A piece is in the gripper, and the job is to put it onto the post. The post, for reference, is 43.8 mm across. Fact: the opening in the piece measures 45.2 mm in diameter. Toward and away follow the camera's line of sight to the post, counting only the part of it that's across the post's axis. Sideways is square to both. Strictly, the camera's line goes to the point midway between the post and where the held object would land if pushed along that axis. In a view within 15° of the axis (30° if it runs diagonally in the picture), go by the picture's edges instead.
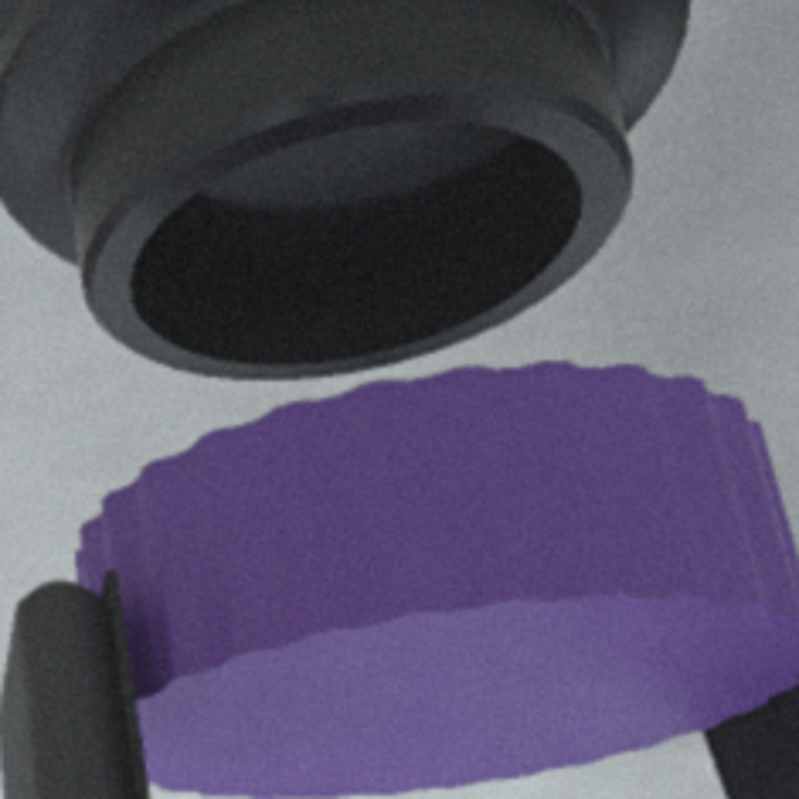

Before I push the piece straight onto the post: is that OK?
Yes. It's lined up and straight, so slide it straight on.
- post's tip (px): [349, 258]
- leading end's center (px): [401, 521]
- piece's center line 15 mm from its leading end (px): [437, 708]
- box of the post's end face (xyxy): [93, 94, 623, 381]
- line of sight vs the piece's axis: 69 deg
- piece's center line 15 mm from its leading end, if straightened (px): [437, 708]
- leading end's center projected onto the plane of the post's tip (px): [351, 258]
